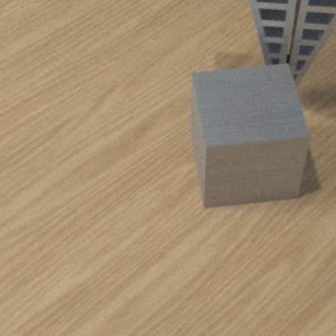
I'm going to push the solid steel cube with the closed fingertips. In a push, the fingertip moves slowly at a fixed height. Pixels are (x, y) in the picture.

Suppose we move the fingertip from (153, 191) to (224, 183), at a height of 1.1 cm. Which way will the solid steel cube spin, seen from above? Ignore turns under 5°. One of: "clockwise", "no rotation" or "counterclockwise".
counterclockwise
